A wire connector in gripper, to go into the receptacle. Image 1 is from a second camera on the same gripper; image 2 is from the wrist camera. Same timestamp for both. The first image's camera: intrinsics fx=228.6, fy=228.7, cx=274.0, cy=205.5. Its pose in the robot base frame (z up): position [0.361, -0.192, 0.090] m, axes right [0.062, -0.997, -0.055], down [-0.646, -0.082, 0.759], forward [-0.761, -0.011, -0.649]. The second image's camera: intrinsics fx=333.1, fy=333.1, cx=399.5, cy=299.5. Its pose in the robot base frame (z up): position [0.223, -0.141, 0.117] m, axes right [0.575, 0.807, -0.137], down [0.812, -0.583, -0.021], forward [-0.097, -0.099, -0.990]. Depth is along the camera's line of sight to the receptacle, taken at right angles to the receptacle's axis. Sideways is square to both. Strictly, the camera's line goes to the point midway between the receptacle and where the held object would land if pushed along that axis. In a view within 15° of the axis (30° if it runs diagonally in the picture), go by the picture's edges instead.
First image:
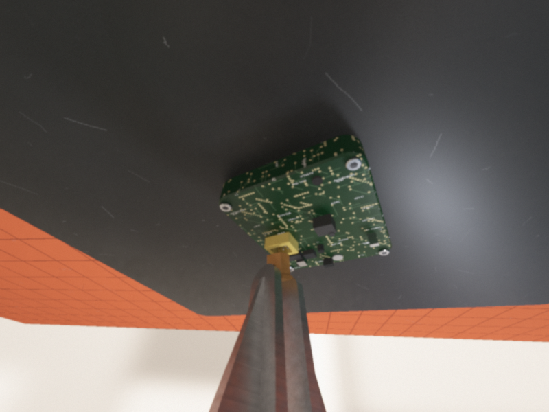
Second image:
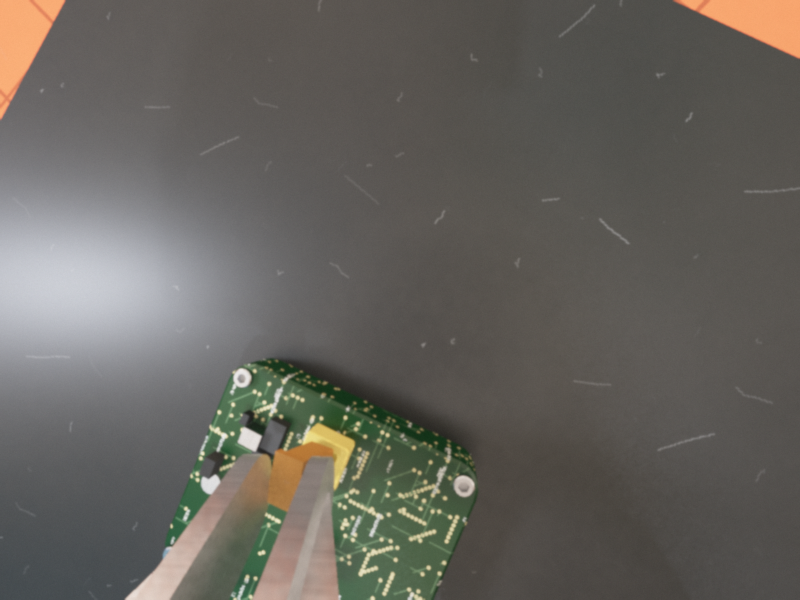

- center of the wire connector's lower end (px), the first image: (277, 254)
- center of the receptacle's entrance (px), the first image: (281, 250)
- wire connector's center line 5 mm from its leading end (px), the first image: (278, 263)
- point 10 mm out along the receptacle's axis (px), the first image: (280, 266)
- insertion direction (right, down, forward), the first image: [0.06, -0.76, 0.65]
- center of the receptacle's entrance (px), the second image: (318, 465)
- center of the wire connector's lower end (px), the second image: (318, 463)
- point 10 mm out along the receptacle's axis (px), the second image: (304, 483)
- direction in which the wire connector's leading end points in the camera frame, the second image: [0.36, 0.14, 0.92]
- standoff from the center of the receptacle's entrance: 2.5 mm
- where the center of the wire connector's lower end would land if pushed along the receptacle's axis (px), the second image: (321, 459)
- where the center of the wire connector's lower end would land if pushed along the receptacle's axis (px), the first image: (277, 251)

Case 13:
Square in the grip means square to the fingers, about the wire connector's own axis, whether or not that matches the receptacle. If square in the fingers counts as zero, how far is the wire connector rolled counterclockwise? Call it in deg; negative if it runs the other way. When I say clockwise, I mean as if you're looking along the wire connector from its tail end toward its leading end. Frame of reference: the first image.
-9

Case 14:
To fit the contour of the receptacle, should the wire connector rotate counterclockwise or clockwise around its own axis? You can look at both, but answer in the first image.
clockwise

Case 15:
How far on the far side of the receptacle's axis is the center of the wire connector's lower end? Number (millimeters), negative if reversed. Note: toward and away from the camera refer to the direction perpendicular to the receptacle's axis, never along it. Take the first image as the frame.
0.7

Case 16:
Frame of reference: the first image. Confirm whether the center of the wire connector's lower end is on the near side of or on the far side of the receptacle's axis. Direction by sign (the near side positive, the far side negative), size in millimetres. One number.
-0.7

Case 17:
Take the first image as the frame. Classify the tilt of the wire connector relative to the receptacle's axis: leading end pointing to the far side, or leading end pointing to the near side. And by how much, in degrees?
14° to the near side

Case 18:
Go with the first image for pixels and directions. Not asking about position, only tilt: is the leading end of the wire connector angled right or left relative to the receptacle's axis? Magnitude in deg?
6° left

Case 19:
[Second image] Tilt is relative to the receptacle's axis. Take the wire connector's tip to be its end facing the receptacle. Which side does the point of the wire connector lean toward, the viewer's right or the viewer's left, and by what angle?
The viewer's right, 15°

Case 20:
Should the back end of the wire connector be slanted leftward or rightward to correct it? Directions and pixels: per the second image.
It should be slanted rightward.
